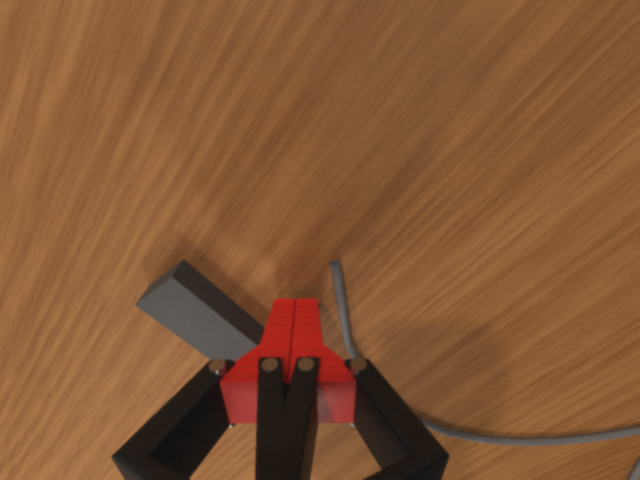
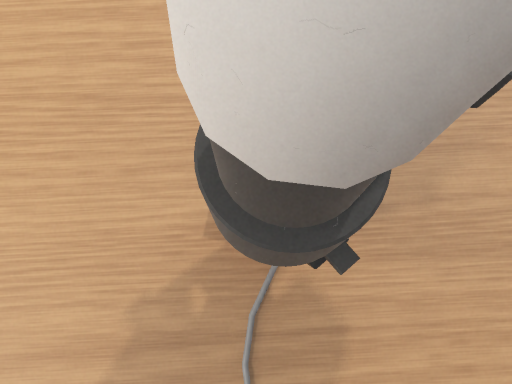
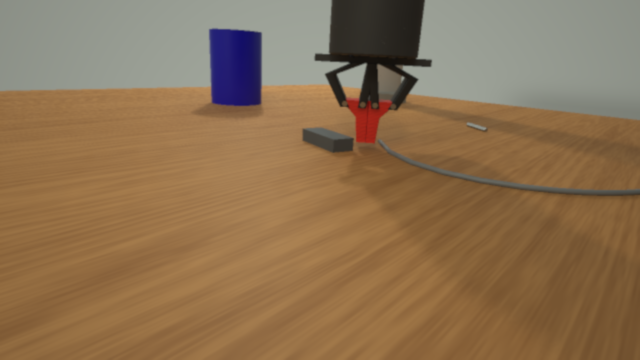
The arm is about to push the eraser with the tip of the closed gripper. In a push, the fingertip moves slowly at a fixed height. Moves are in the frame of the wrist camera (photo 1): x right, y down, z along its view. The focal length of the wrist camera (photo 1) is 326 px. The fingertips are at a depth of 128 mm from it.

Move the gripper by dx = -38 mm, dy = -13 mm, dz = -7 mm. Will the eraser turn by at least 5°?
Yes.
